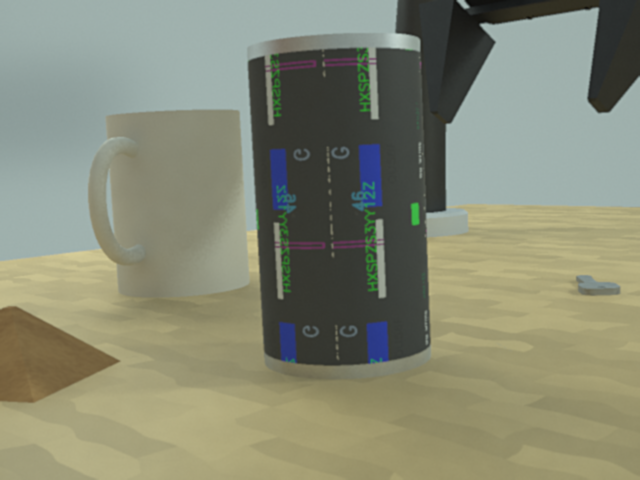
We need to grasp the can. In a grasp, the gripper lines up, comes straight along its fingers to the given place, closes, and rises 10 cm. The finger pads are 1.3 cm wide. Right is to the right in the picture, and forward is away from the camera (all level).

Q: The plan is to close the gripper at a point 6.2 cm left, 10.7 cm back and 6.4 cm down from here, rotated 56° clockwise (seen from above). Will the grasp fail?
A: Yes
